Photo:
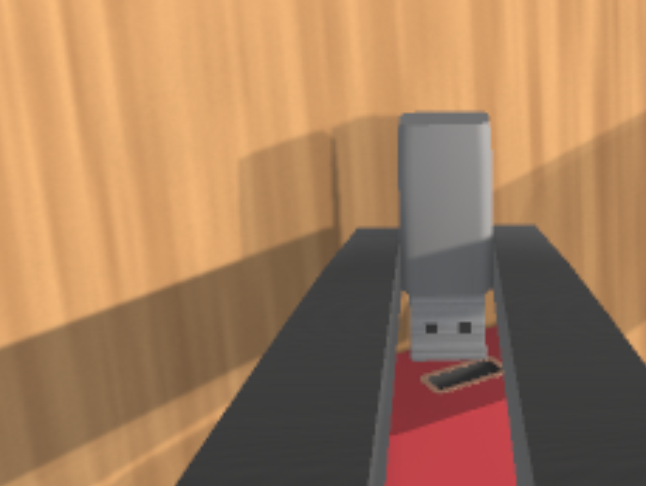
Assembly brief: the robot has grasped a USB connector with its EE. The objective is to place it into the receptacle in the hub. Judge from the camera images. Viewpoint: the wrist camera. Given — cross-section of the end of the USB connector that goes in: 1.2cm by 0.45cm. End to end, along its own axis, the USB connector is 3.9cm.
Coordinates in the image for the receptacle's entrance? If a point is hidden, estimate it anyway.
(464, 374)
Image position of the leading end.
(448, 354)
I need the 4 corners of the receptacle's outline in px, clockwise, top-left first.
(425, 378), (488, 359), (504, 370), (439, 390)
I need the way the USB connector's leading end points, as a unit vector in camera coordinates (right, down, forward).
[0.02, 0.98, 0.20]
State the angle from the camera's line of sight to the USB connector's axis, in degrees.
63.1°
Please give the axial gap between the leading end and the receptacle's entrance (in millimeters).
4.4 mm
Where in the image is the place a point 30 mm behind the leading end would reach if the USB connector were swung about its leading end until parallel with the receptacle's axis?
(445, 176)
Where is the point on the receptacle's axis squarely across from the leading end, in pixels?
(464, 349)
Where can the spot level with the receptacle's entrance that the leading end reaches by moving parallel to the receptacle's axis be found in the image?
(449, 379)
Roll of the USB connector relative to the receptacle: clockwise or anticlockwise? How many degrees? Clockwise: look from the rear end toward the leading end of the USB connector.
Clockwise, 29.9°
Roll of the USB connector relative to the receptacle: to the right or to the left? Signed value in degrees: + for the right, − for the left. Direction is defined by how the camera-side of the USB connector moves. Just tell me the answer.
-29.9
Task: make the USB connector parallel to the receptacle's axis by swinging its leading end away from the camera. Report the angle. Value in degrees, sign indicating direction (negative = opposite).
0.0
